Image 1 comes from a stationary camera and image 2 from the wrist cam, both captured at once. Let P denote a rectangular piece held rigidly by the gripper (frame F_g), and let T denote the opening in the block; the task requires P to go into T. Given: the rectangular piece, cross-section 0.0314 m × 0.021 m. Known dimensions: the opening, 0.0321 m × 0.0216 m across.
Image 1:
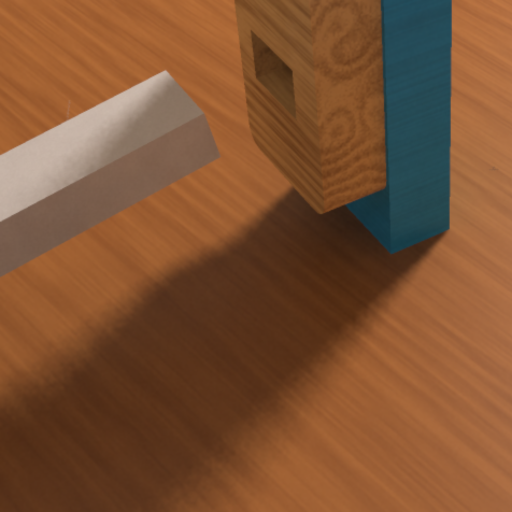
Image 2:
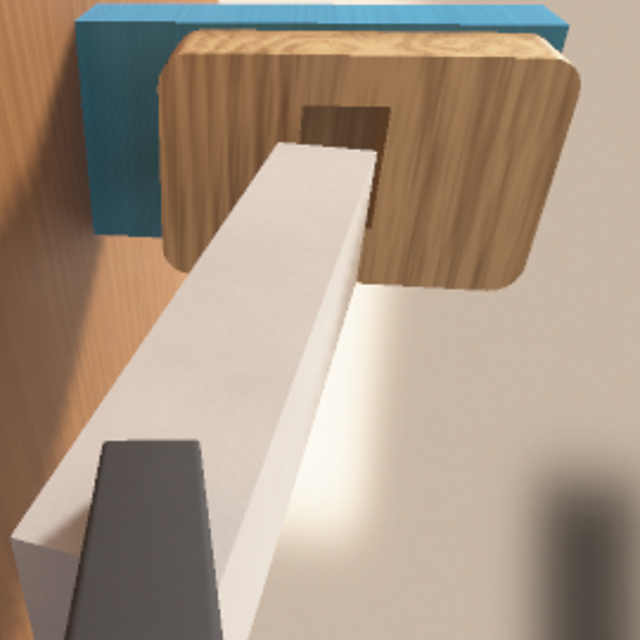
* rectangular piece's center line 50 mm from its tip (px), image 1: (67, 180)
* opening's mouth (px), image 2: (338, 169)
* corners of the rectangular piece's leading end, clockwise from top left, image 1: (165, 70), (204, 113), (220, 156), (182, 113)
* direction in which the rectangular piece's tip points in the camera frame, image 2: [0.34, -0.59, 0.73]
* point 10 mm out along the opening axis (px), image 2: (339, 184)
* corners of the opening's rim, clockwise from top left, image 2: (302, 105), (391, 107), (371, 228), (291, 225)
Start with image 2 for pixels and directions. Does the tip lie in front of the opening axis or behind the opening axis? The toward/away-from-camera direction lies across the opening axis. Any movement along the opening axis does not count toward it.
in front
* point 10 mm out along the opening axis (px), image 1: (248, 82)
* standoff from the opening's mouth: 32.4 mm
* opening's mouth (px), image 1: (273, 74)
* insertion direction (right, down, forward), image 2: [0.16, -0.61, 0.77]
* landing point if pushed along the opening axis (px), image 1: (273, 85)
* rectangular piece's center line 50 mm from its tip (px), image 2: (267, 328)
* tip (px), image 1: (193, 113)
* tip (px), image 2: (318, 216)
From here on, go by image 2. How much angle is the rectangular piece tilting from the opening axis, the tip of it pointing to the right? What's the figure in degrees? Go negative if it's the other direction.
10
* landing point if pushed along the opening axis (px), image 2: (318, 165)
